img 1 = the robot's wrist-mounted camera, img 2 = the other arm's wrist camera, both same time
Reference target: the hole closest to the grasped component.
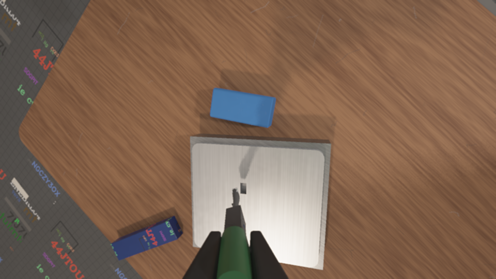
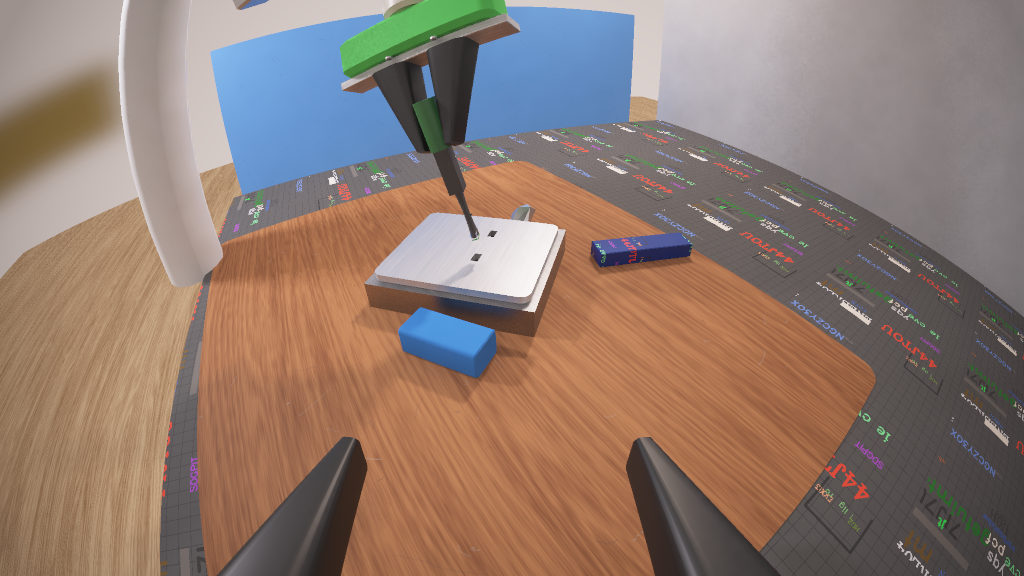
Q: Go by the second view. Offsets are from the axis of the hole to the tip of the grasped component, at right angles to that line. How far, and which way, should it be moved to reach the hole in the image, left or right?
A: 2.1 mm left
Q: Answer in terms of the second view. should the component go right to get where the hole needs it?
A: no
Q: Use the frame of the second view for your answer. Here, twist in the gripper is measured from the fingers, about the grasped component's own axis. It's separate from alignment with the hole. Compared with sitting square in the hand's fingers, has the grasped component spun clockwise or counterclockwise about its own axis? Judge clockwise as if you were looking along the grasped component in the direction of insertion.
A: Counterclockwise
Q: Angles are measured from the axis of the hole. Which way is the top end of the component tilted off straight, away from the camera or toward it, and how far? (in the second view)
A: Away from the camera, 6 degrees
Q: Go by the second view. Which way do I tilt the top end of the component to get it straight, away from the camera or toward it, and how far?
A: Toward the camera, 6 degrees
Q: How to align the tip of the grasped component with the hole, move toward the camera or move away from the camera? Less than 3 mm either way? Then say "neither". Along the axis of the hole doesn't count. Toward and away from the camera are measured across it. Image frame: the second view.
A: neither
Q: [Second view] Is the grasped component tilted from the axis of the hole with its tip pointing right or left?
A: Right
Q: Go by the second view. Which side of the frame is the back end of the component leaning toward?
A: Left
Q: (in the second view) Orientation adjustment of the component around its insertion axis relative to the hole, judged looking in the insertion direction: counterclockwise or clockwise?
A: clockwise
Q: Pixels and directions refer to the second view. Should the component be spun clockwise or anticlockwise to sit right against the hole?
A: clockwise
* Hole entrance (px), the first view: (243, 188)
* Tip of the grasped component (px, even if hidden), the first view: (236, 192)
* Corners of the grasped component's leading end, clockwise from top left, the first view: (232, 188), (237, 187), (239, 196), (234, 198)
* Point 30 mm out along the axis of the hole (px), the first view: (232, 203)
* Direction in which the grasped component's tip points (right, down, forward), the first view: [-0.03, -0.15, 0.99]
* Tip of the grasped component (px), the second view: (478, 242)
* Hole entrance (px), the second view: (476, 257)
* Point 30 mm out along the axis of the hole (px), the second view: (473, 218)
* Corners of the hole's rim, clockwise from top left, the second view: (474, 253), (482, 254), (477, 261), (469, 260)
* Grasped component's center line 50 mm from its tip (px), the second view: (452, 174)
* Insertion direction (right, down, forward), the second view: [0.02, 0.81, 0.58]
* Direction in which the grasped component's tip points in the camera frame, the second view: [0.30, 0.82, 0.49]
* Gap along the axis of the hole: 12.8 mm
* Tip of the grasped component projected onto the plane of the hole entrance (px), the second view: (479, 258)
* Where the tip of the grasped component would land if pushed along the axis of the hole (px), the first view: (240, 187)
